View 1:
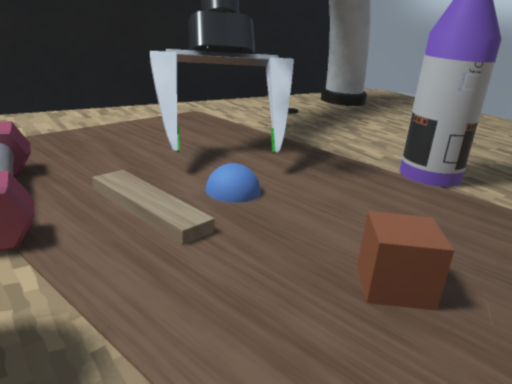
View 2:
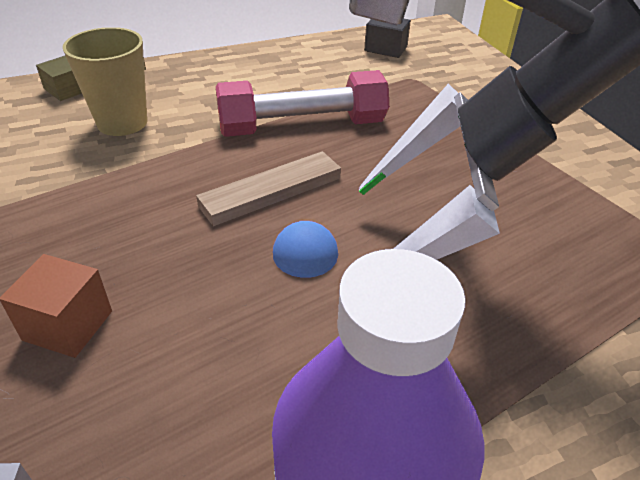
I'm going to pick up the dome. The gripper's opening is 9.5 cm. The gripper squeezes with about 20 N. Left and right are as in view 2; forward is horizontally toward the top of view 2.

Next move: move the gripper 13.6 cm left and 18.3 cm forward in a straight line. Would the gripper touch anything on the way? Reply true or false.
true
